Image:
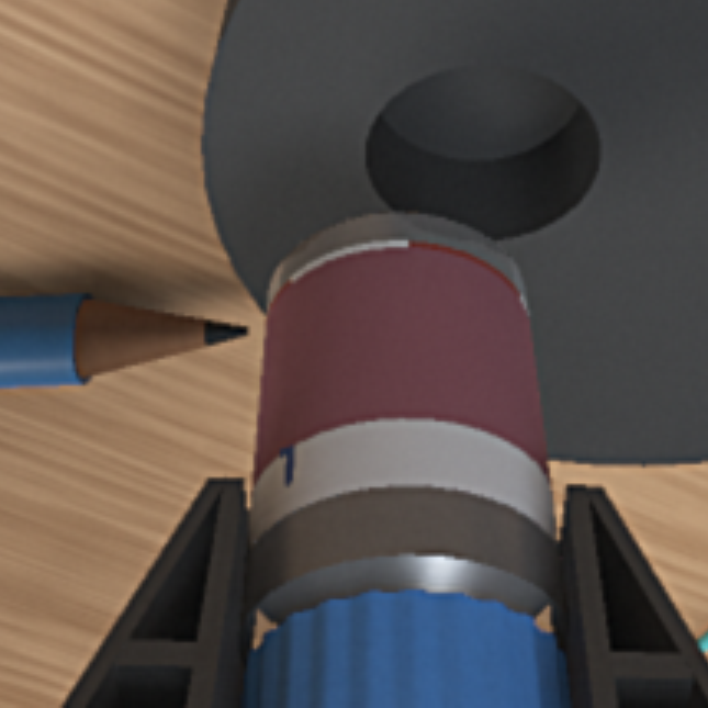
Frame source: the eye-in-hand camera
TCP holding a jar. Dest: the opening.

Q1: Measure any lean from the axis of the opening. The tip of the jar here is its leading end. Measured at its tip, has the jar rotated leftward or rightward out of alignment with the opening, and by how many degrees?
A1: Leftward, 2°
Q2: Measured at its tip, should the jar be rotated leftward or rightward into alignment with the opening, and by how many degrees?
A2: Rightward, 2°
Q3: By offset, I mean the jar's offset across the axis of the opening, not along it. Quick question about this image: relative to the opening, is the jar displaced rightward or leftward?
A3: It's displaced leftward.
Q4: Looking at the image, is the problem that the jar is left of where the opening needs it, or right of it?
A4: It's left of it.
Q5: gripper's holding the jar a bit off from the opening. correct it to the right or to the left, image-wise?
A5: to the right
